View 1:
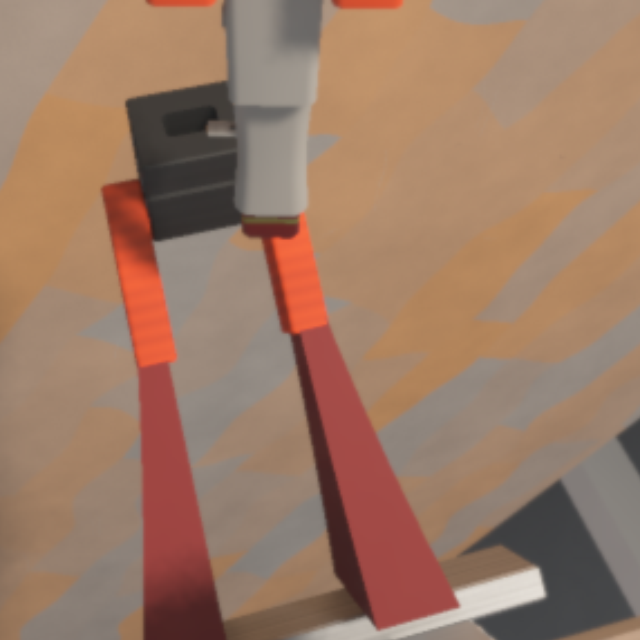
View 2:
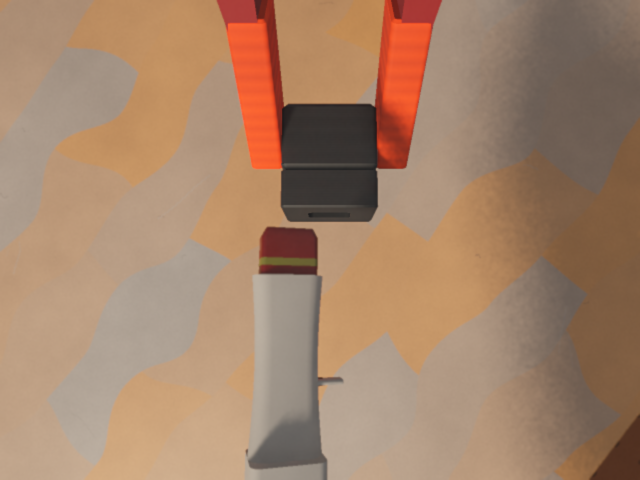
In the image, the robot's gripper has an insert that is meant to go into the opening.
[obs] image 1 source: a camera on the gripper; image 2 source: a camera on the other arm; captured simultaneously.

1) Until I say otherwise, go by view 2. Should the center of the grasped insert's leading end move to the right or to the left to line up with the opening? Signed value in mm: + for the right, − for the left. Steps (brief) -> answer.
Tip at x=288, y=229, opening at x=329, y=215
Gap along the axis ≈ 9.0 mm
Pushed straight in, it lands at x=289, y=173
Its miss has a component of 38.7 px to the left
Scale that way ≈ 5.14 px/mm
Offset = 38.7 / 5.14 = 7.5 mm
Answer: 7.5
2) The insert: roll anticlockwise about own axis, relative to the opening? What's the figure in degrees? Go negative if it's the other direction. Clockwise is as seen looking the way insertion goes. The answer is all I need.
-16
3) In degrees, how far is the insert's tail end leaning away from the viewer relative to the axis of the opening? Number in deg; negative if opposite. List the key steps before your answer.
If it were straight, the insert would be seen about 80° from end-on
It's seen about 80° from end-on
Its tail end leans 80 - 80 = 0°
Answer: 0
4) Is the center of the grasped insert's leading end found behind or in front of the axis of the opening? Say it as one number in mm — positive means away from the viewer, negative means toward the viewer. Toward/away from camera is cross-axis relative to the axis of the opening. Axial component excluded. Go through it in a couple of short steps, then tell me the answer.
View 2: tip at x=288, y=229, opening at x=329, y=215
View 1: tip at x=270, y=228, opening at x=190, y=121
Let g be the gap along the axis, d the offset away from view 2's camera, and s the offset to the right in view 2
s ≈ -7.5 mm
In view 2 it looks 2.2 mm out along the axis: 0.98 g + 0.21 d + 0.01 s = 2.2
In view 1 it looks -17.1 mm out along the axis: 0.66 g + 0.75 d - 0.07 s = -17.1
Solving: g = 9.1 mm, d = -31.5 mm
Answer: -31.5
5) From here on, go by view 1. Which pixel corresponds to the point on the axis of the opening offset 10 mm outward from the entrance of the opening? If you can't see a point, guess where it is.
x=187, y=82
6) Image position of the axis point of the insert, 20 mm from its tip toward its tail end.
x=271, y=143
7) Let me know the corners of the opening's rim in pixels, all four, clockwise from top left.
x=160, y=114, x=214, y=104, x=221, y=127, x=166, y=138
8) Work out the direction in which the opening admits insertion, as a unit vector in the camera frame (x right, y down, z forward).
[-0.01, 0.60, 0.80]
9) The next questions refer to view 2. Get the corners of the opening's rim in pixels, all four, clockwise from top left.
x=307, y=212, x=351, y=212, x=349, y=217, x=308, y=217
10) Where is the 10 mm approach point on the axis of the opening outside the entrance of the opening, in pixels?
x=329, y=258
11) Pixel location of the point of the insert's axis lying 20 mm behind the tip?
x=286, y=362
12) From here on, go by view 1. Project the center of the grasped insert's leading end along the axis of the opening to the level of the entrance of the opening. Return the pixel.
x=270, y=260
